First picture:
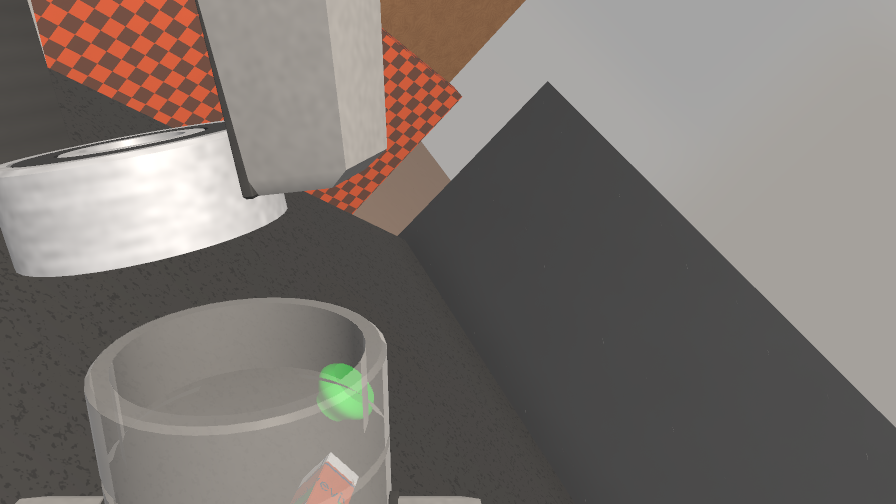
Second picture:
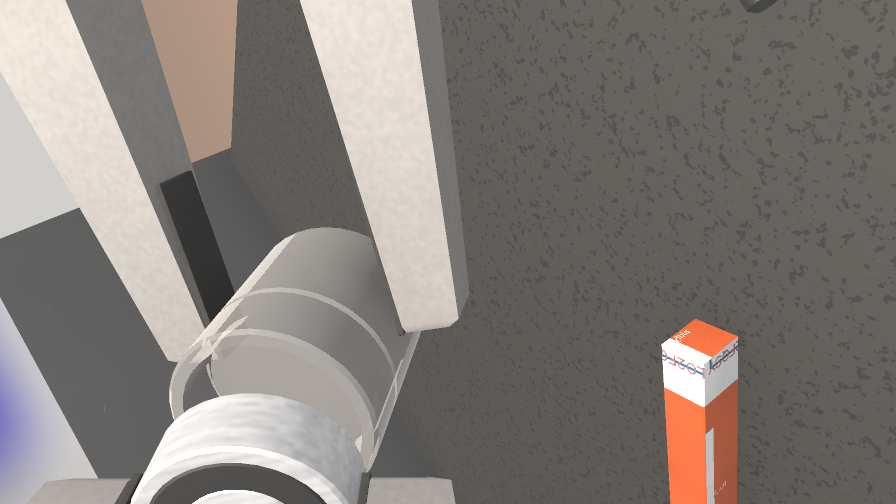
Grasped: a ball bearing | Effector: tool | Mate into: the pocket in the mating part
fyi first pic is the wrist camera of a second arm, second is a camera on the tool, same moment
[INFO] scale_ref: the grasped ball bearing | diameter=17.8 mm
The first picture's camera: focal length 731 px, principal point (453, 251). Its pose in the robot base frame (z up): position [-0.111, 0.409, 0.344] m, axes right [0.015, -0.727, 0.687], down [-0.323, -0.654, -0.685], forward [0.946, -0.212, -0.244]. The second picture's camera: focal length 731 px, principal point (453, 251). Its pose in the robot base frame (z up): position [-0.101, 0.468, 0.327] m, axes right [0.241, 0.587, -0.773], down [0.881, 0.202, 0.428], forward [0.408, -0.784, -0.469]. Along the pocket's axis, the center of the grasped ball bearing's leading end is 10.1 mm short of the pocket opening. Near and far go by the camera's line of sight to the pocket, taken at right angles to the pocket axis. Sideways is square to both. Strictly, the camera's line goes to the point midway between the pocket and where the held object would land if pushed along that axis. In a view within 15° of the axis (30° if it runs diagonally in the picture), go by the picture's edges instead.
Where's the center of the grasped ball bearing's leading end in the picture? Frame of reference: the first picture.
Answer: (158, 232)
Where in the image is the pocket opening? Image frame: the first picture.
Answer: (242, 350)
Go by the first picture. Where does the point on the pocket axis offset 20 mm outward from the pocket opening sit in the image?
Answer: (214, 83)
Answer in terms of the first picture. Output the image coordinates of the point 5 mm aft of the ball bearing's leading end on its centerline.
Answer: (138, 161)
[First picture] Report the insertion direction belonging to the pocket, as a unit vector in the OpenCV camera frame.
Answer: [0.00, 0.95, 0.32]
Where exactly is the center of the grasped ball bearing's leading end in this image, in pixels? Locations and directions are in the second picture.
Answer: (262, 476)
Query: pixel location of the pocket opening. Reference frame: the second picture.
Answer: (271, 423)
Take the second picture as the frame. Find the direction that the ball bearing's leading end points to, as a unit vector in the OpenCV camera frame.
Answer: [0.00, -0.46, 0.89]
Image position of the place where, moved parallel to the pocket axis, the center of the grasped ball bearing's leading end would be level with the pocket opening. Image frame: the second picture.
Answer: (302, 402)
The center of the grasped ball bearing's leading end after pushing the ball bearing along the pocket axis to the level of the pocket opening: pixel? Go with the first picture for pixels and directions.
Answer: (176, 363)
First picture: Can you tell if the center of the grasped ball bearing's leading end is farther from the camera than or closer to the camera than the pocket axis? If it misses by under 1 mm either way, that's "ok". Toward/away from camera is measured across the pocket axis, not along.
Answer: ok
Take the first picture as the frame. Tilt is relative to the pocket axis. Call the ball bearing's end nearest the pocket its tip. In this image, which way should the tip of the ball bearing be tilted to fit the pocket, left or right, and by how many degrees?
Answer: Left, 8 degrees
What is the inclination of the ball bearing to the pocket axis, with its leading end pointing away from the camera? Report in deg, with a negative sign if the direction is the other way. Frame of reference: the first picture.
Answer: -6
